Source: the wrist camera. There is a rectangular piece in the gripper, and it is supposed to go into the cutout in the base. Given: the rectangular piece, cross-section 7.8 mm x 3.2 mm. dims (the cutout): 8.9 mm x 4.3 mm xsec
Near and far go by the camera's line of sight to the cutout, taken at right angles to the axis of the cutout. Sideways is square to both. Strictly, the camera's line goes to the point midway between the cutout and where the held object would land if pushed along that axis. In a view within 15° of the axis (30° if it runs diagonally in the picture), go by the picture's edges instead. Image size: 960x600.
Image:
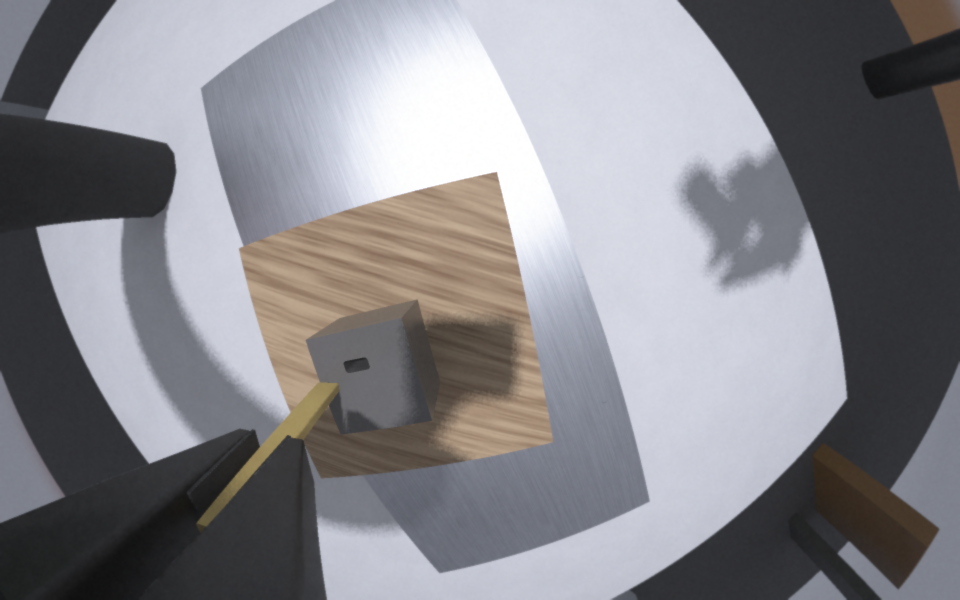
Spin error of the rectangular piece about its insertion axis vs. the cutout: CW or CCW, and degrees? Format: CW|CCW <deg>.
CW 13.0
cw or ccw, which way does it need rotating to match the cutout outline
ccw
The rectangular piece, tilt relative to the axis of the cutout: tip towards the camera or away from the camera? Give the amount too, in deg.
2.0° away
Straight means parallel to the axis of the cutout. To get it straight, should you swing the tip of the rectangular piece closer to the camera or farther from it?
closer
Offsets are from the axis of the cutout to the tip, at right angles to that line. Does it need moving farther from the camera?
No.
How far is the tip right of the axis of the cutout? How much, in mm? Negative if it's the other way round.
-2.2
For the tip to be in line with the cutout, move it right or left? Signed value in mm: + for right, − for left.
+2.2
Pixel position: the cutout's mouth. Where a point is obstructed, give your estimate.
(356, 365)
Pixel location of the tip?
(328, 387)
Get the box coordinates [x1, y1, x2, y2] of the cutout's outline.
[342, 356, 370, 373]
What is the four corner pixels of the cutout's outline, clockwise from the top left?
(342, 361), (366, 356), (370, 368), (346, 373)
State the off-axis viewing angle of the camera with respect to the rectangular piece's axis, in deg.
31.4
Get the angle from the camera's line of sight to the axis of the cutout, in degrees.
27.8
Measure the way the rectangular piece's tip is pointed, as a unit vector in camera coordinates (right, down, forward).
[-0.06, -0.17, 0.98]
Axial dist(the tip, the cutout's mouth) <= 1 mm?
Yes
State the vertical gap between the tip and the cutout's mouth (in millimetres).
0.3
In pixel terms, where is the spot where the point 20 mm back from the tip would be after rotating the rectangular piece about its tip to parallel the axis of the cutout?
(304, 413)
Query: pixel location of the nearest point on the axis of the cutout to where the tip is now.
(356, 365)
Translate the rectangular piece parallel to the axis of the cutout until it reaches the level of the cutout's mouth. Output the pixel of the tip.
(328, 386)
